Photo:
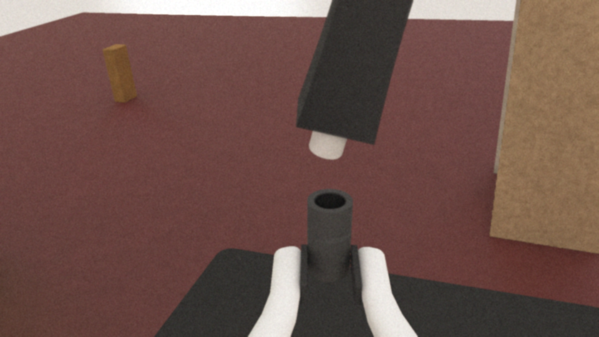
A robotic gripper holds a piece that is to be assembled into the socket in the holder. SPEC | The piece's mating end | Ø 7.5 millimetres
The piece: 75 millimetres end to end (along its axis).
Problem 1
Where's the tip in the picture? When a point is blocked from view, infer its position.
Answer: [325, 150]
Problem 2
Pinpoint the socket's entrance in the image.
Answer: [330, 200]
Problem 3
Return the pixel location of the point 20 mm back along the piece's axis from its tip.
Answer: [351, 65]
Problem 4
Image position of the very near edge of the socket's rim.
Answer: [329, 208]
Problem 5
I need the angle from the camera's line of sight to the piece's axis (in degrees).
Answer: 62
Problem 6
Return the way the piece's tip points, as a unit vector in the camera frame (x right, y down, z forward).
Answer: [-0.23, 0.83, 0.50]
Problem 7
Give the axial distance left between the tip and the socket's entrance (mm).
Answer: 25.9
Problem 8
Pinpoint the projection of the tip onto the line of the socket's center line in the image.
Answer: [332, 113]
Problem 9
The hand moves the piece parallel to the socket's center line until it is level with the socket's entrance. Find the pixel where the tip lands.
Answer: [323, 246]
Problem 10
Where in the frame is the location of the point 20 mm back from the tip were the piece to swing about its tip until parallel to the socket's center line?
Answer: [326, 60]
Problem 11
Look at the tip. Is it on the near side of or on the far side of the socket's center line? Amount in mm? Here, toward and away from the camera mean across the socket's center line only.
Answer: 21.4 mm to the near side
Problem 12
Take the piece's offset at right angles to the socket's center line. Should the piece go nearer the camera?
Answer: No
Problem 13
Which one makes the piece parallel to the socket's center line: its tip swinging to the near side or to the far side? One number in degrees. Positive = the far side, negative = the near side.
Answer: -2
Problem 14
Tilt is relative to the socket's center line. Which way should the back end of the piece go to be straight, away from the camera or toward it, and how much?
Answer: Away from the camera, 2 degrees.
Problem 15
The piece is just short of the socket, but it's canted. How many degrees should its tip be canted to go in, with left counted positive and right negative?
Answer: -14°
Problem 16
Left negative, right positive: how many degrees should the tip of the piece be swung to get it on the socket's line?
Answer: 14°
